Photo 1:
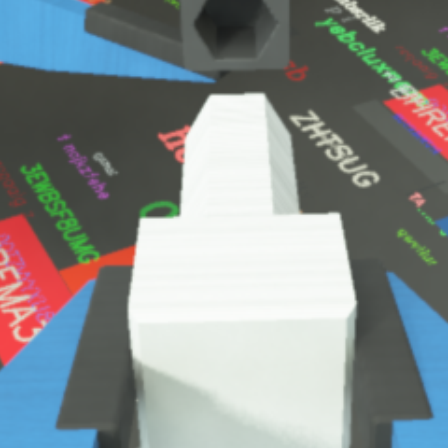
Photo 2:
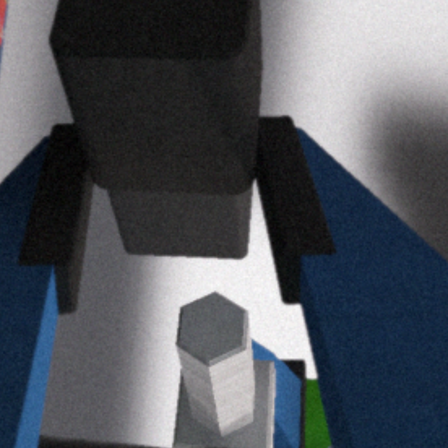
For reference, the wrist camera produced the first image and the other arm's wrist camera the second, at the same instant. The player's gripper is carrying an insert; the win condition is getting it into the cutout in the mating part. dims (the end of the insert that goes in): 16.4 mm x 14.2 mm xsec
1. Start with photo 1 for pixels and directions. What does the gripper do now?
It's lined up and straight, so slide it straight in.
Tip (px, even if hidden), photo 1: (238, 134)
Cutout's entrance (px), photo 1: (235, 25)
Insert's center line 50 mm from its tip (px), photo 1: (242, 320)
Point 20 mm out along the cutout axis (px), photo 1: (236, 63)
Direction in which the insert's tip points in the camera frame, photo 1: [-0.03, -0.51, 0.86]
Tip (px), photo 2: (212, 326)
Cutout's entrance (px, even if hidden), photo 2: (192, 196)
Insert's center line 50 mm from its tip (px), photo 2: (225, 410)
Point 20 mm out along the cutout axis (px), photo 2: (201, 256)
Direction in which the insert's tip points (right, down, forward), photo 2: [-0.09, -0.60, -0.79]
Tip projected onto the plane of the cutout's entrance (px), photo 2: (192, 196)
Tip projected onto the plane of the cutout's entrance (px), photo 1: (235, 25)
